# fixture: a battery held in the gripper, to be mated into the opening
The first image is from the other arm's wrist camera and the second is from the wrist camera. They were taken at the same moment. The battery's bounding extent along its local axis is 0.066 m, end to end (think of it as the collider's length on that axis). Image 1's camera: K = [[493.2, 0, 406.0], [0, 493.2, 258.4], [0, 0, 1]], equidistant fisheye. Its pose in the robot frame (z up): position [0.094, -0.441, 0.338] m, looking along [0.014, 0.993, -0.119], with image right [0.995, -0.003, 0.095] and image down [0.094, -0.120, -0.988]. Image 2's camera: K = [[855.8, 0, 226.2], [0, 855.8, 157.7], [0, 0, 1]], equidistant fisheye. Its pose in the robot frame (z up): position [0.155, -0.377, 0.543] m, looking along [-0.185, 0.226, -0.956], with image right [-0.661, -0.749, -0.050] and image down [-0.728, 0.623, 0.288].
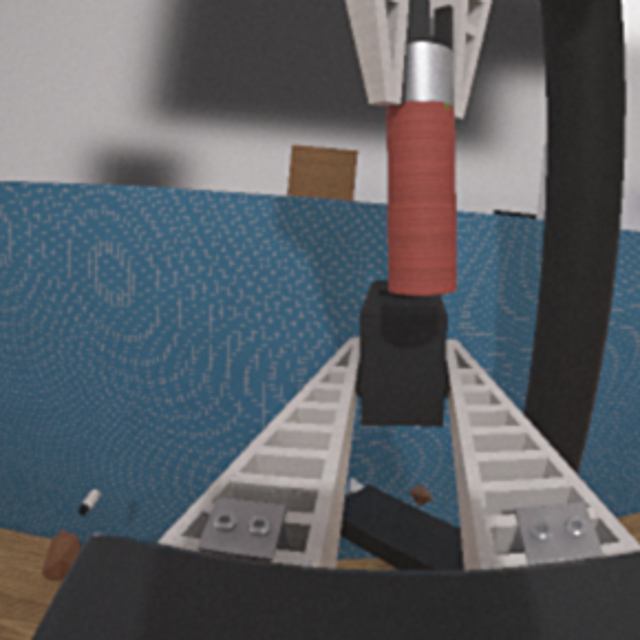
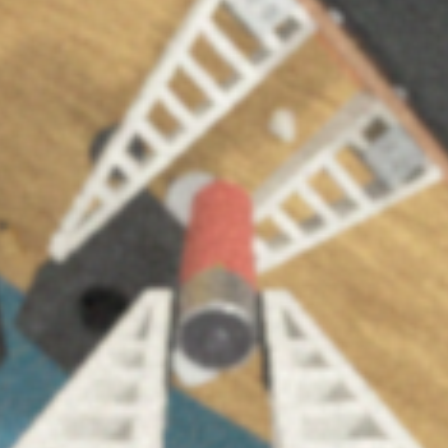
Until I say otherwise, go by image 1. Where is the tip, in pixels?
[422, 291]
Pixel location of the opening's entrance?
[403, 292]
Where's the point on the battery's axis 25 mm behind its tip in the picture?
[421, 197]
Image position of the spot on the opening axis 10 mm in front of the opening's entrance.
[403, 266]
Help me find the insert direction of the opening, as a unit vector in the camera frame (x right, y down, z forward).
[-0.02, 0.99, 0.13]
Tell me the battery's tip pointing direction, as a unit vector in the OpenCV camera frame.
[0.01, 1.00, 0.07]
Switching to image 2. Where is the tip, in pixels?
[221, 208]
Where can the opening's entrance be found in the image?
[103, 310]
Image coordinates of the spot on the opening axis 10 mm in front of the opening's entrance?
[99, 326]
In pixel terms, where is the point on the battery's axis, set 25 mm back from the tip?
[219, 251]
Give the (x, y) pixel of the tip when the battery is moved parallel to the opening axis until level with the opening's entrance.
[221, 193]
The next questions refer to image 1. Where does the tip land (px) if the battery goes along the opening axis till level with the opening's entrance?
[421, 332]
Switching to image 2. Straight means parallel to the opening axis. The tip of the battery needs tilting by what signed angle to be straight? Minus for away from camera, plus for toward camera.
-3°
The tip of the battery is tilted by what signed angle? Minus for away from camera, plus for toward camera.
+3°
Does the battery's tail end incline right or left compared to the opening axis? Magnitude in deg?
1° left
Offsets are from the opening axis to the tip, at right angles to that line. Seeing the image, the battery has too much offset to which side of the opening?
The right
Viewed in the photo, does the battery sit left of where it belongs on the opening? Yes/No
No
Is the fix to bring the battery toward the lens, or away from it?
Away from the lens, 45.7 mm.
